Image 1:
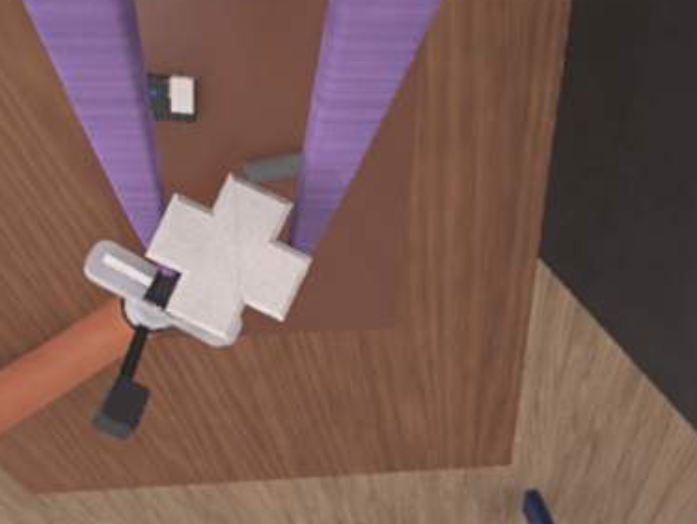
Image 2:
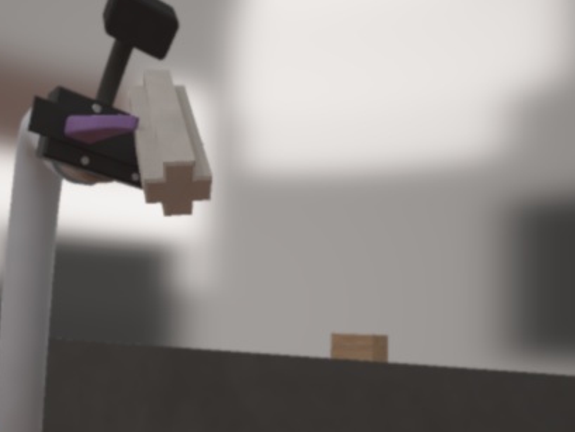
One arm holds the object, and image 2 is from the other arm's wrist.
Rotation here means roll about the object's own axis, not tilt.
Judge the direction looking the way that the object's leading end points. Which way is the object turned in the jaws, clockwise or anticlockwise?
Clockwise

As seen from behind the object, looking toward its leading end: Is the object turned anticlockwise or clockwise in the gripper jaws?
Clockwise
